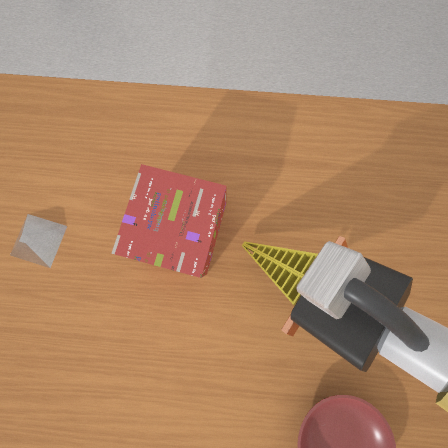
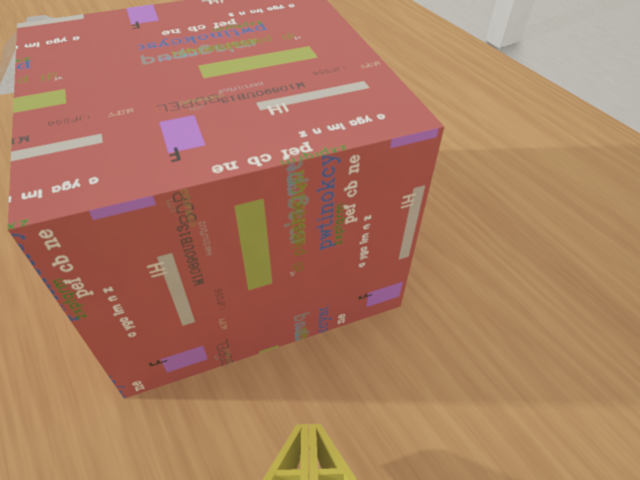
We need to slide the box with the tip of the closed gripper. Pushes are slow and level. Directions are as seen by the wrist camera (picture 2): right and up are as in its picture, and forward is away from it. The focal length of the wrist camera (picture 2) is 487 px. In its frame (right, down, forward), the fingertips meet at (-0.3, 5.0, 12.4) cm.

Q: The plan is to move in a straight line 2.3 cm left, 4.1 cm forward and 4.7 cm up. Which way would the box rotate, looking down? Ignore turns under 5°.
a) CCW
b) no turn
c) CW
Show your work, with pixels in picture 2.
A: The push goes from (308, 437) to (242, 249).
In picture 2, it goes mostly up.
The center of mass is at (223, 175). Projected to the push's height, it's at (232, 225).
The push's line passes through the center of mass.
Pushing up, through the center of mass, slides it with almost no turn.
Answer: b

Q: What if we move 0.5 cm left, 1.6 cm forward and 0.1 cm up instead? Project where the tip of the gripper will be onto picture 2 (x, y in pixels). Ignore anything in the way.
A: (292, 410)

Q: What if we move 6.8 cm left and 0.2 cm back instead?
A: (37, 440)

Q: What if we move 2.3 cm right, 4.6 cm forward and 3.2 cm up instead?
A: (377, 291)
